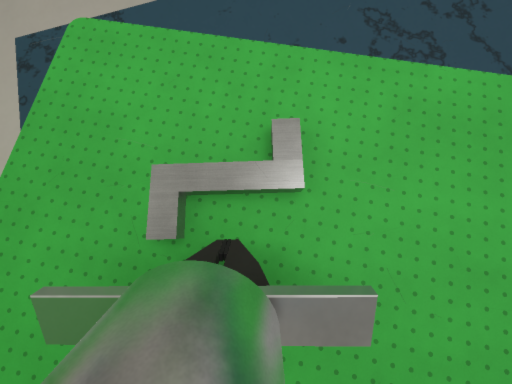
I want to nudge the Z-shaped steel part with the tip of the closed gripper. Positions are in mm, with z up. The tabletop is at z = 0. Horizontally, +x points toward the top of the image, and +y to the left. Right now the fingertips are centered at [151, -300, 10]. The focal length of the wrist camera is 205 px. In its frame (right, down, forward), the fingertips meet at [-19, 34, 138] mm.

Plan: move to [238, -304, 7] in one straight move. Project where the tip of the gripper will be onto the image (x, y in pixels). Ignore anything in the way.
[235, 127]

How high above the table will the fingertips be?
7 mm

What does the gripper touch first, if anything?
The Z-shaped steel part
